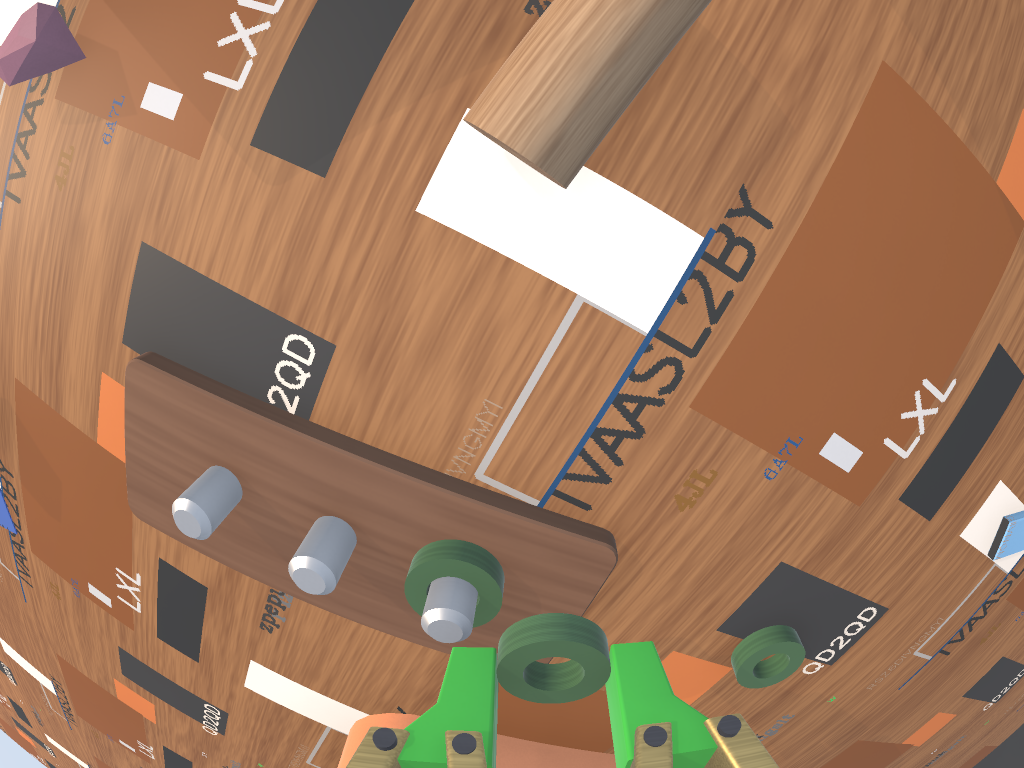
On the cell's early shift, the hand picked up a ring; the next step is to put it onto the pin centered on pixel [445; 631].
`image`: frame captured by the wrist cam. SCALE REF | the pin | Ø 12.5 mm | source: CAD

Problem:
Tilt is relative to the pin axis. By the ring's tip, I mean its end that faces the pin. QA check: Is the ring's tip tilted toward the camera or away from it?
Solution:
The tip is tilted 2° toward the camera.
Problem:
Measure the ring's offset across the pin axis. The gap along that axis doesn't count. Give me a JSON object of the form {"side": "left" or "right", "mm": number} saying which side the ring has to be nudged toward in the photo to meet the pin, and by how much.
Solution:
{"side": "left", "mm": 25}
